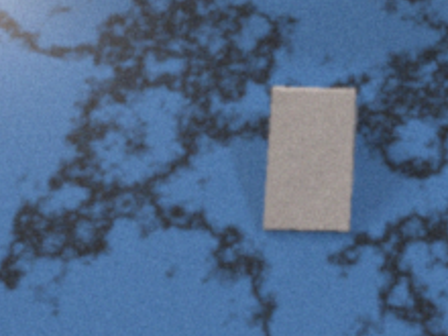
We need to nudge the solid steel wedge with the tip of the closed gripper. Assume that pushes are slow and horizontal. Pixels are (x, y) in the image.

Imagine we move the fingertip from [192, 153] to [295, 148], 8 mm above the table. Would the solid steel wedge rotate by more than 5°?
No.
